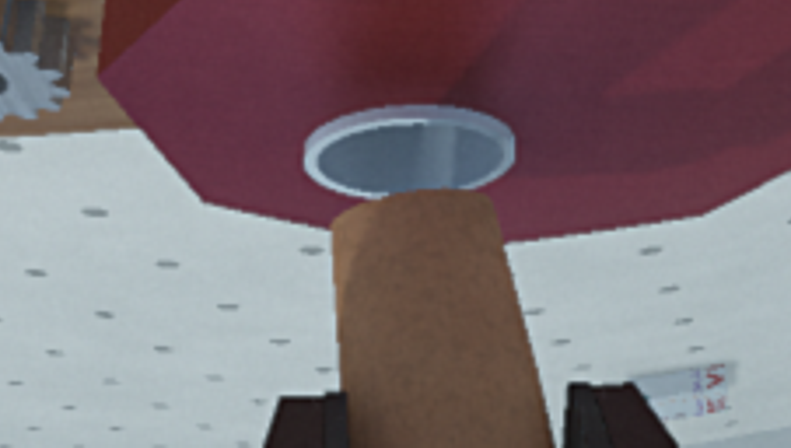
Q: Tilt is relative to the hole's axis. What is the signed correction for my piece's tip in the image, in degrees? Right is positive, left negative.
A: 7°
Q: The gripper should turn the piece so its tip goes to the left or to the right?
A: So the tip goes to the right.
